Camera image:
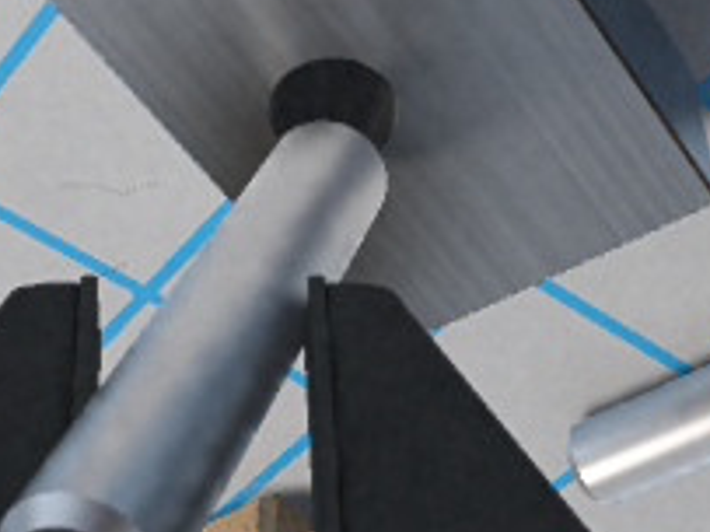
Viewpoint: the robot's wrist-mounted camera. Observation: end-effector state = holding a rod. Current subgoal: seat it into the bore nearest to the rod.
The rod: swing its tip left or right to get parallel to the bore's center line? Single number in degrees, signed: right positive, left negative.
-13
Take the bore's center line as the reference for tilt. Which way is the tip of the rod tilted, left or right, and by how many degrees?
Right, 13 degrees
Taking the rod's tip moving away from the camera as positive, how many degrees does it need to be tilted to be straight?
-16°
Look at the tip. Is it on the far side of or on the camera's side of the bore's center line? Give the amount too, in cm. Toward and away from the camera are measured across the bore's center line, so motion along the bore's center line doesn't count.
0.16 cm to the far side
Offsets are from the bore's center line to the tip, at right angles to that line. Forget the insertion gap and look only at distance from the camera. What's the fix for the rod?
Move it toward the camera.
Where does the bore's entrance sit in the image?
(333, 111)
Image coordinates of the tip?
(331, 171)
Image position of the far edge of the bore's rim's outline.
(332, 163)
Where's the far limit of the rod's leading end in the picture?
(328, 211)
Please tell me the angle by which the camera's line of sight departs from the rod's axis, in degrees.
26
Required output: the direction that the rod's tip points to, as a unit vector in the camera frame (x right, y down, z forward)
[0.30, -0.41, 0.86]
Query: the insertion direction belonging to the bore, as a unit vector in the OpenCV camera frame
[0.07, -0.66, 0.75]
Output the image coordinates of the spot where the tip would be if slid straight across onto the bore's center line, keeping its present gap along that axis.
(332, 152)
